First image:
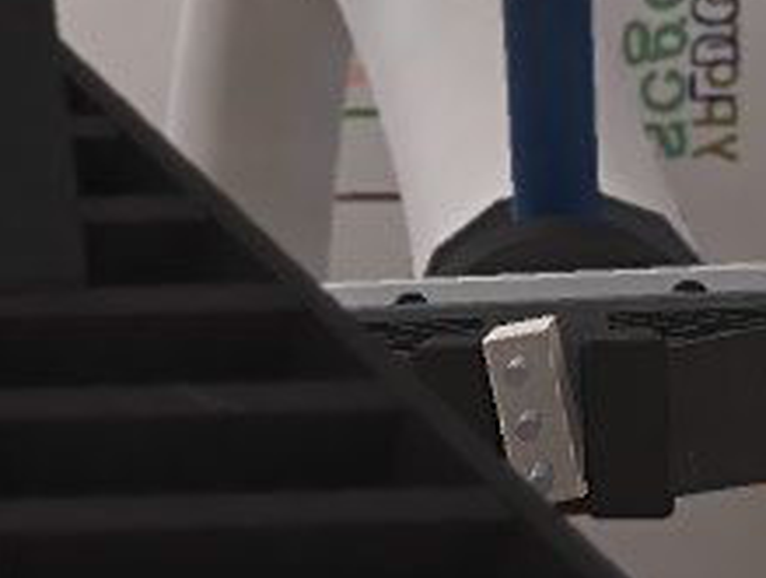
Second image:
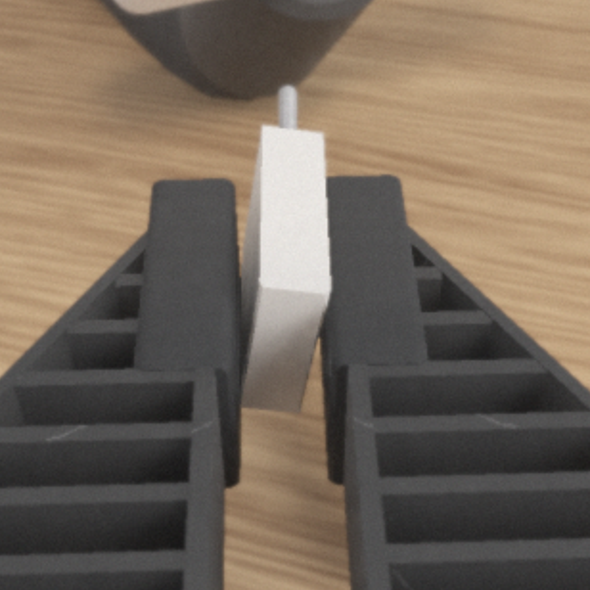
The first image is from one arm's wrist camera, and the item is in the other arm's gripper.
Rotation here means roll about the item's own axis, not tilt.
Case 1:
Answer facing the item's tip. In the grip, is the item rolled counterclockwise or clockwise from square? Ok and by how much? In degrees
Counterclockwise, 10 degrees

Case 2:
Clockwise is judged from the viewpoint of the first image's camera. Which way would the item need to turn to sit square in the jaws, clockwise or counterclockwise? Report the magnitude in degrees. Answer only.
Clockwise, 10 degrees

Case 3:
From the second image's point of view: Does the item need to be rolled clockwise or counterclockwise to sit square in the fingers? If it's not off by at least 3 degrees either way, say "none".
Counterclockwise
